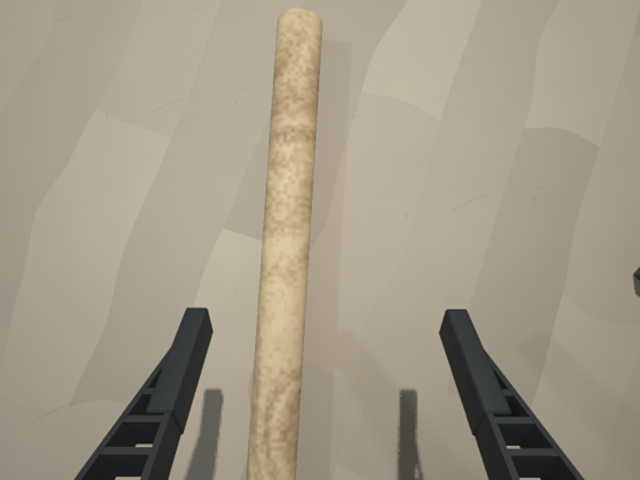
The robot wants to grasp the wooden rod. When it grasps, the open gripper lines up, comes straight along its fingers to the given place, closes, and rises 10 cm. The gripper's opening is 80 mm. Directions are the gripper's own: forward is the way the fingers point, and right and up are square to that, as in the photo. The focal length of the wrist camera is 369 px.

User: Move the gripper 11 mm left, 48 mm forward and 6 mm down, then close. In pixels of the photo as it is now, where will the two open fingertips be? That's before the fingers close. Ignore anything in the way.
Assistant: (212, 248) and (387, 250)

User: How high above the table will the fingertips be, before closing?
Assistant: 10 mm

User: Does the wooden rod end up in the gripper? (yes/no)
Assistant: yes
